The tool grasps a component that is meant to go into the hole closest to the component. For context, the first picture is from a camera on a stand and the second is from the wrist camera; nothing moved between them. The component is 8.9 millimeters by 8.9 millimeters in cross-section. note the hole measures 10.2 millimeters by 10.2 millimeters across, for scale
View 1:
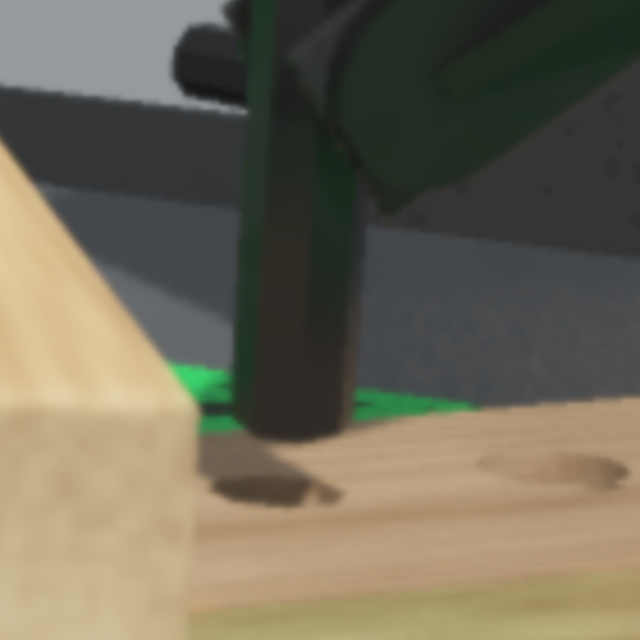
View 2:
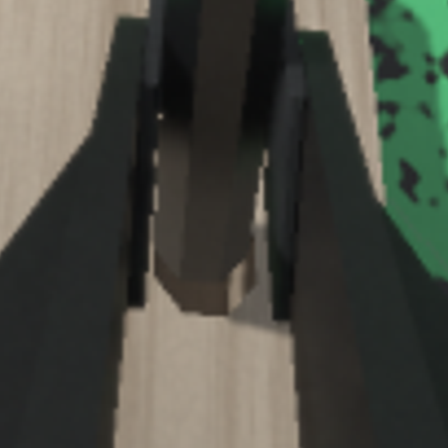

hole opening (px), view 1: (276,491)
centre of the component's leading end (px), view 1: (291,421)
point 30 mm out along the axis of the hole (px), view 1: (299,109)
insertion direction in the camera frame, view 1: [-0.03, 0.97, 0.24]
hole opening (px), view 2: (204,255)
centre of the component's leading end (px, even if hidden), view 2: (201,233)
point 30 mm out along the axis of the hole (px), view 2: (289,145)
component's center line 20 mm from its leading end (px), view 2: (211,127)
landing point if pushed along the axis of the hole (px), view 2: (187,252)
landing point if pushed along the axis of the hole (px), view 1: (286,496)

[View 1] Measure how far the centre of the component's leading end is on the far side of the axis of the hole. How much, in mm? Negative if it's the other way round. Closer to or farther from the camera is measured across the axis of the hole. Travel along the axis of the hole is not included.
-2

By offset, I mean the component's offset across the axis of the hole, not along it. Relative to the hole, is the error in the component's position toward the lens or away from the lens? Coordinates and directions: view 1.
Toward the lens

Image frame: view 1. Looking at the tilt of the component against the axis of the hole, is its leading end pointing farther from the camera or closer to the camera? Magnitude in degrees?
12 degrees farther

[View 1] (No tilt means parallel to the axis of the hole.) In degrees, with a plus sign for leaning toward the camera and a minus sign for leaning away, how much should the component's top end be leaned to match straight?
-12°

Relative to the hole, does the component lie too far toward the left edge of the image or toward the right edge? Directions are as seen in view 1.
It lies too far toward the right edge.
